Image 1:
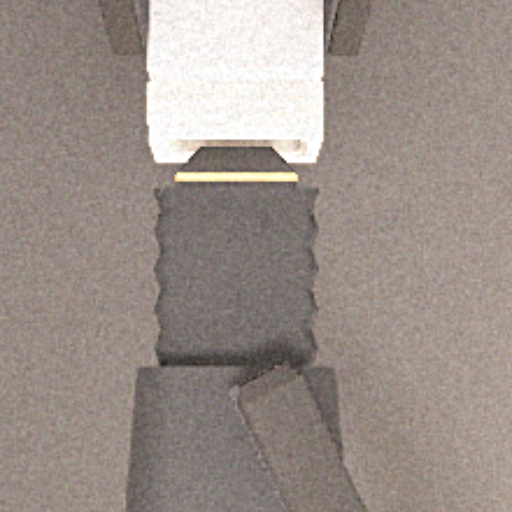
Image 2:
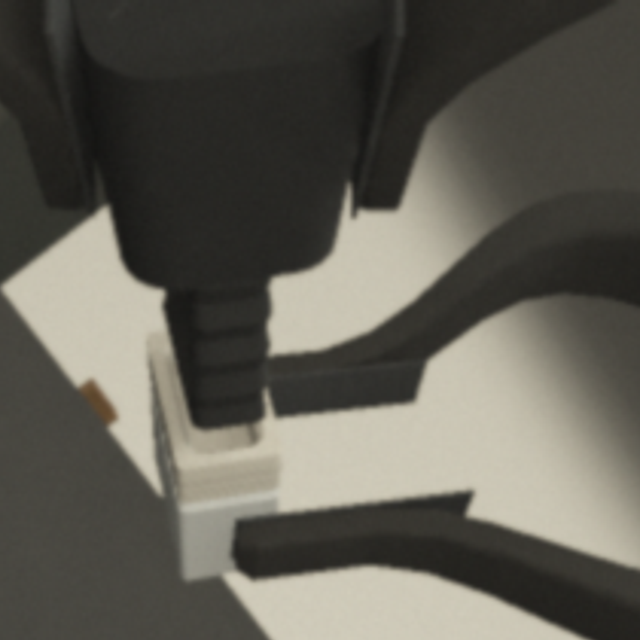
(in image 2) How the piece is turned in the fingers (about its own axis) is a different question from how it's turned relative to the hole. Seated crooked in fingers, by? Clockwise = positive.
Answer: -12°
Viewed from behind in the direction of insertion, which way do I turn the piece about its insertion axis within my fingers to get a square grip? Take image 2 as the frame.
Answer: Clockwise
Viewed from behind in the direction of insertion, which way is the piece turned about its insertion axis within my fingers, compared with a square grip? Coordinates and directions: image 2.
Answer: Anticlockwise
